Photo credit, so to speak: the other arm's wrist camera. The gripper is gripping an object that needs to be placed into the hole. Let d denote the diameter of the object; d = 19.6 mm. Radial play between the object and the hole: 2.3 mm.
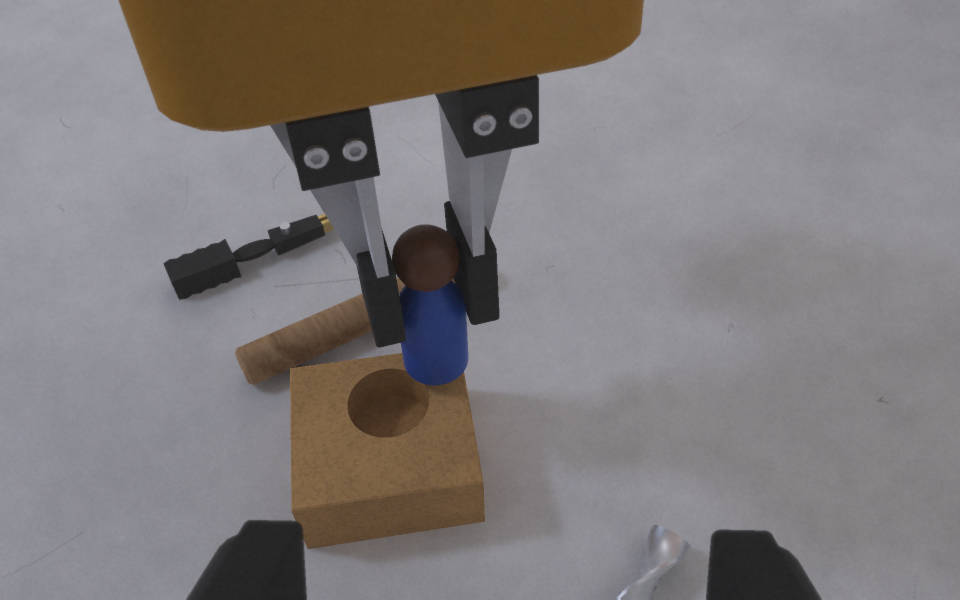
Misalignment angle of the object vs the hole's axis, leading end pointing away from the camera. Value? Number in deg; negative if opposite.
0
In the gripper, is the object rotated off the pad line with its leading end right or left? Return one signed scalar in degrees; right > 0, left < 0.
0
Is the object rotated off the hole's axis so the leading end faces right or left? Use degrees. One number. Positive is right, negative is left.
0
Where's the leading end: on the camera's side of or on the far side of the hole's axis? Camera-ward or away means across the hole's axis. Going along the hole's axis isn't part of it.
far side
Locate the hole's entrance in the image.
[388, 402]
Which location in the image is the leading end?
[436, 359]
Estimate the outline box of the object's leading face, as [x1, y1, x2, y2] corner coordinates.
[405, 334, 466, 384]
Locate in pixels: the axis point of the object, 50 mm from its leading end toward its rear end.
[424, 243]
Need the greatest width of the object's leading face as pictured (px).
62 px
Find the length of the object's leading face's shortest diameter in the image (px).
49 px
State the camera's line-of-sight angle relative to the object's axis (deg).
36 degrees
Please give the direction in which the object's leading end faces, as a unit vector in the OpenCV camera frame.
[0.02, 0.64, 0.76]
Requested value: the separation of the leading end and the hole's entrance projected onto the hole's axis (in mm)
4.4 mm
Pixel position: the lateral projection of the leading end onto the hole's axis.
[386, 393]
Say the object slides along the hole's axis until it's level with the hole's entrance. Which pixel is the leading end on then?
[437, 367]
